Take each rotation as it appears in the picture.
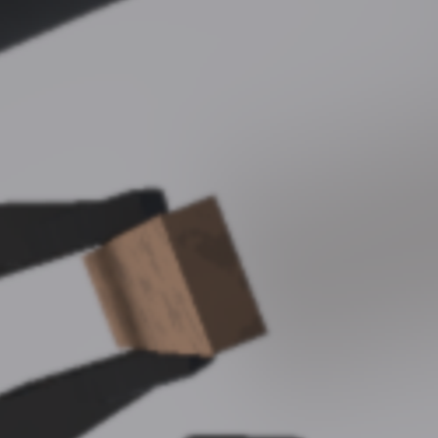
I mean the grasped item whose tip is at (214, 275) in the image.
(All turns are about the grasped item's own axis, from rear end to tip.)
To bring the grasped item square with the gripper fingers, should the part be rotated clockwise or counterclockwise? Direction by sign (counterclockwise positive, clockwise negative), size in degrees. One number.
-4.1
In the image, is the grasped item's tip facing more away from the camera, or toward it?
toward
